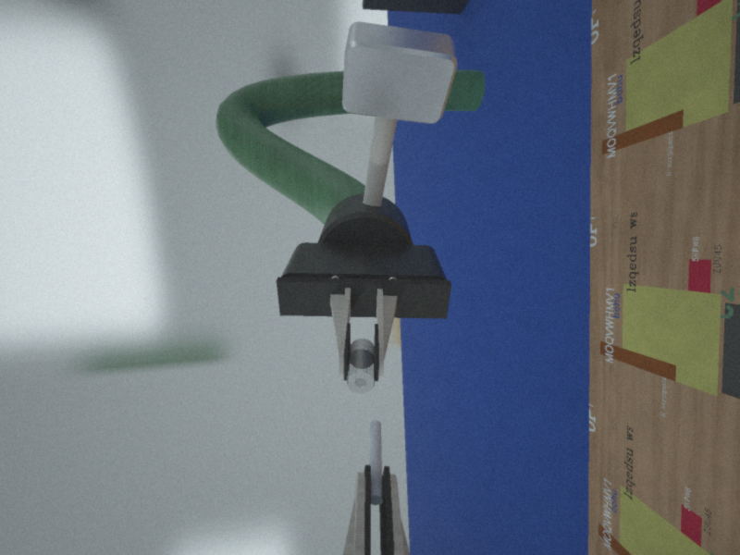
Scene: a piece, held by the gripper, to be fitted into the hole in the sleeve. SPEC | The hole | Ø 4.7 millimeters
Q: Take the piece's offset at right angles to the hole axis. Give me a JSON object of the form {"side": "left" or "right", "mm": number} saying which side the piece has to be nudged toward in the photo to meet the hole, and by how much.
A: {"side": "left", "mm": 6.1}
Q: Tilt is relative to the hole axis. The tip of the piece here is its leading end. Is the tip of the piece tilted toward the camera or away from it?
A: away
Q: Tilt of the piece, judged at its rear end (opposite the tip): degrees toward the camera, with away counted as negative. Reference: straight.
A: 6°
